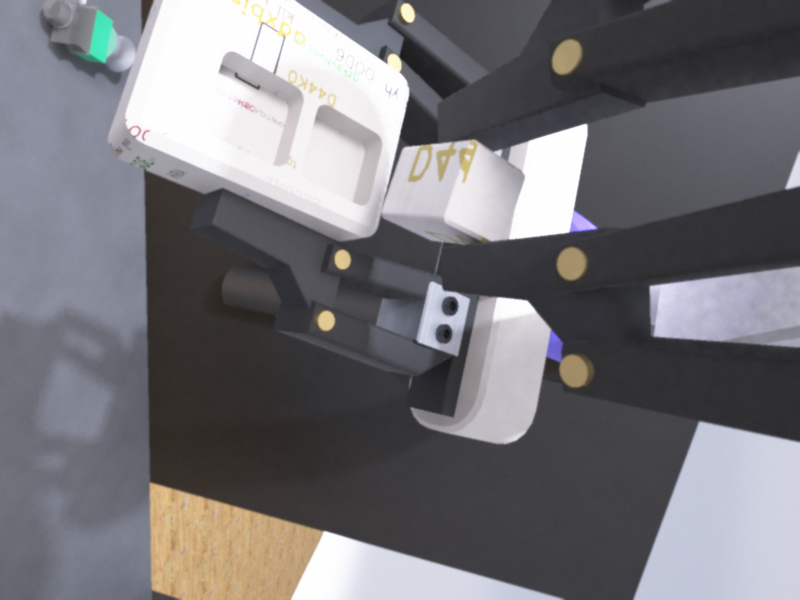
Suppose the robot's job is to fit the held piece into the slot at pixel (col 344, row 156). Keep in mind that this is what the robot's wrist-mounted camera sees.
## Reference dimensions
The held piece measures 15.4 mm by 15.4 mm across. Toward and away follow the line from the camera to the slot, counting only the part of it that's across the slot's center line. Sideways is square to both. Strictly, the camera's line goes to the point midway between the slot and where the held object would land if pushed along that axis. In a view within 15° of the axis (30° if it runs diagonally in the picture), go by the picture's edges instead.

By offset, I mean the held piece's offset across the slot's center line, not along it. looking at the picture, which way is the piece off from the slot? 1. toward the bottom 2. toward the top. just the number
1

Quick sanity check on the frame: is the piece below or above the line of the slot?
Below

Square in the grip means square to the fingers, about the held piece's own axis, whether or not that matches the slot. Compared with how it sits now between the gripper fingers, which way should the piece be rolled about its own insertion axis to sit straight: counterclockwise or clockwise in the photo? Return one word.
counterclockwise

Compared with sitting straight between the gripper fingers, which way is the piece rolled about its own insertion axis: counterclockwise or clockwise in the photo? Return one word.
clockwise

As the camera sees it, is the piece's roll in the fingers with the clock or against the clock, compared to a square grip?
with the clock

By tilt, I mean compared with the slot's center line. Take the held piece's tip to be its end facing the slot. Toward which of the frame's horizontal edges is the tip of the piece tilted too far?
Toward the top edge

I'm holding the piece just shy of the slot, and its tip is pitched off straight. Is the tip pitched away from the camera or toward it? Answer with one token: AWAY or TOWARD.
AWAY

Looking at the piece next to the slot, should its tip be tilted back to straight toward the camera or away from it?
Its tip should be tilted back toward the camera.

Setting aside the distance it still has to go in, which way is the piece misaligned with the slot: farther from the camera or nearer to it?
Farther

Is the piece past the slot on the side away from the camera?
Yes
